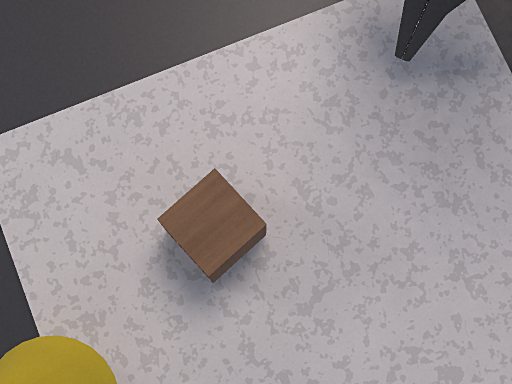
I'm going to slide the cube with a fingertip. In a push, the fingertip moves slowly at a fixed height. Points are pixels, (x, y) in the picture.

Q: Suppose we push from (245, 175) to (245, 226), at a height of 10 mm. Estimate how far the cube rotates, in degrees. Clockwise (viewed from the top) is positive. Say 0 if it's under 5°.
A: 21
